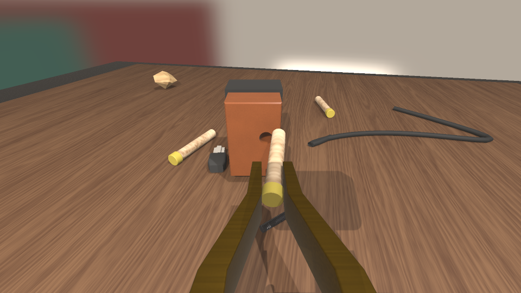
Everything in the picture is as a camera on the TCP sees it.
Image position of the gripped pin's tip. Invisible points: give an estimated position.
[278, 134]
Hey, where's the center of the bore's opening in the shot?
[266, 138]
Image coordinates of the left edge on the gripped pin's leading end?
[272, 134]
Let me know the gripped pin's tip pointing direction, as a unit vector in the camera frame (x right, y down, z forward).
[0.12, -0.58, 0.80]
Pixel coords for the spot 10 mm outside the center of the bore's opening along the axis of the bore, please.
[266, 144]
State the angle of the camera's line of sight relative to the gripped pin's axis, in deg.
33 deg
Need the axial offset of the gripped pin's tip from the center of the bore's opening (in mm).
1.3 mm
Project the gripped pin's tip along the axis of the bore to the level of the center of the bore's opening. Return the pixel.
[278, 133]
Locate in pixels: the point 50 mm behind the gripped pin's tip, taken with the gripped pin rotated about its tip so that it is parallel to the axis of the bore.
[284, 172]
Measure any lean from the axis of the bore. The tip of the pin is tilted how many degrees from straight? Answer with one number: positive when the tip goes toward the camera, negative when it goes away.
+4°
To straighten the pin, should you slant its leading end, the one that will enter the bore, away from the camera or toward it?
away
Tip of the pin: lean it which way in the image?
Left
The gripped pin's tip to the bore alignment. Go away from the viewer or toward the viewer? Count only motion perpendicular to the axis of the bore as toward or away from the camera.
Away
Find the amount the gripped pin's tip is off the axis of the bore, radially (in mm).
11.2 mm
